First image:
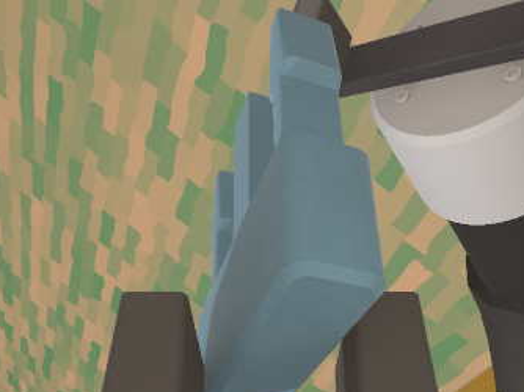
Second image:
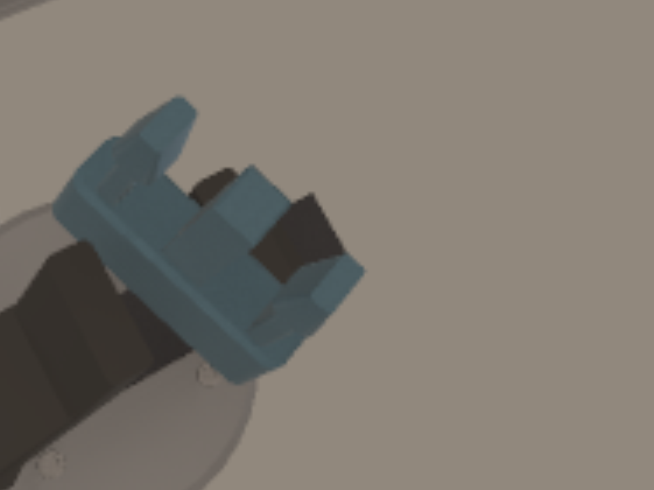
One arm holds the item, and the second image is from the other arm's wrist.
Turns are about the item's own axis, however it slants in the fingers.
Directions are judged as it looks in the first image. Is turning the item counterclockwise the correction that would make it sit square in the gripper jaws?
yes

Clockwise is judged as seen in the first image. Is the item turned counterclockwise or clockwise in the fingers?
clockwise

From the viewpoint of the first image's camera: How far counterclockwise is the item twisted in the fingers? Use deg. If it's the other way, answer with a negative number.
-20

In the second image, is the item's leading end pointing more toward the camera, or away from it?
toward
